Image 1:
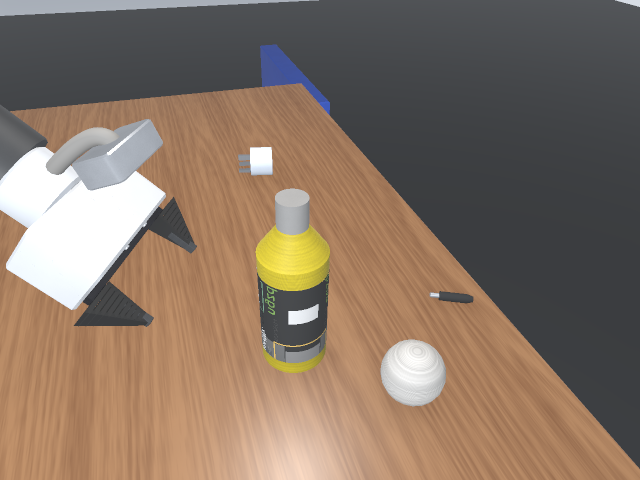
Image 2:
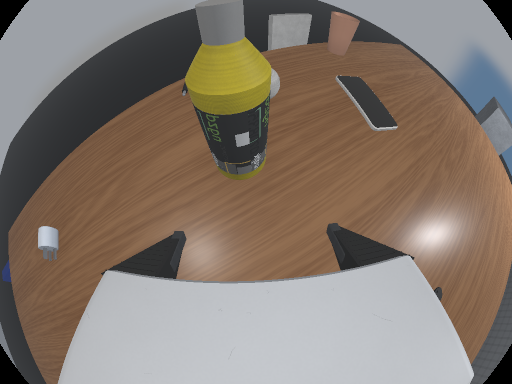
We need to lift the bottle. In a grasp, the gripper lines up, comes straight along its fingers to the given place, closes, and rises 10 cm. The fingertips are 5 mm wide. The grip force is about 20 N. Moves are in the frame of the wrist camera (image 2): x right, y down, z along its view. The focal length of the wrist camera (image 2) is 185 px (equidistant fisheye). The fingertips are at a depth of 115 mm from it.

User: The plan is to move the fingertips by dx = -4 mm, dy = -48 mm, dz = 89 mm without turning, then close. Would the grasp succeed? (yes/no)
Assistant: no

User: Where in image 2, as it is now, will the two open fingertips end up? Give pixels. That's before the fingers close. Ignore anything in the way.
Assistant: (211, 175) and (294, 171)

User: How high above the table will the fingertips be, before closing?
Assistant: 18 mm

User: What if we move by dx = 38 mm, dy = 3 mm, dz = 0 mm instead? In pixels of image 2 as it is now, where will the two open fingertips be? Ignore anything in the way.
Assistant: (241, 241) and (371, 228)

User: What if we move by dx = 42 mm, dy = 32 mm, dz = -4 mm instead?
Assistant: (249, 284) and (375, 265)

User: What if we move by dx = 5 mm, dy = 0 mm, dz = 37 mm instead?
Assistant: (206, 225) and (316, 219)

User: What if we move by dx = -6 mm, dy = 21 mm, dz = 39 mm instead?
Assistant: (196, 247) and (303, 243)

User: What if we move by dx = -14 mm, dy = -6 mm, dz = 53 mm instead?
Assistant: (191, 215) and (291, 211)
